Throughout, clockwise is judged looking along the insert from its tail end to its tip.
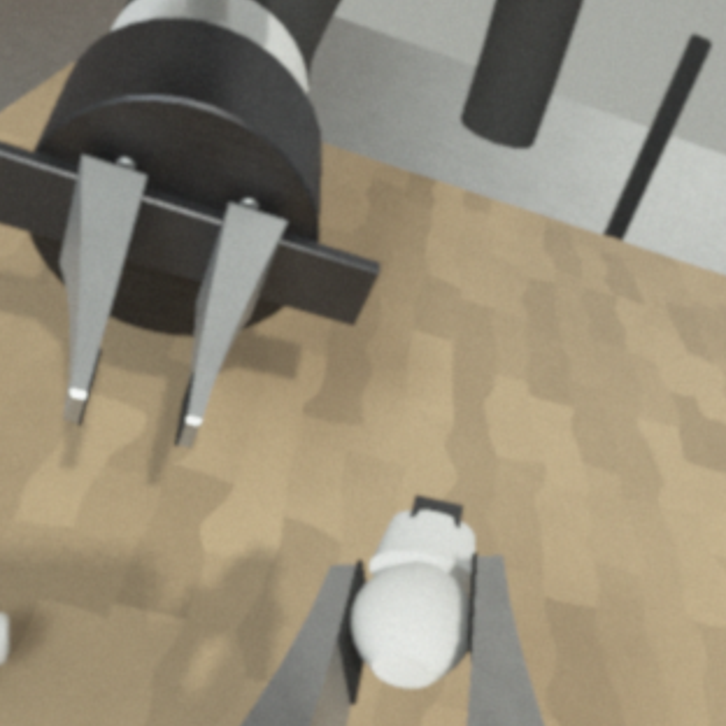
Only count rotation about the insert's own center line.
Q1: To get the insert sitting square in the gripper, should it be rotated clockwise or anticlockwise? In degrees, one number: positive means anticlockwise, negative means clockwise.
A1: 18

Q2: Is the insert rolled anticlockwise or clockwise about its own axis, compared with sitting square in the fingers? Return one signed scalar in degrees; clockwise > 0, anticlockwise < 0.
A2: 18

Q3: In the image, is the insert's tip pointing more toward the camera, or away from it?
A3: away
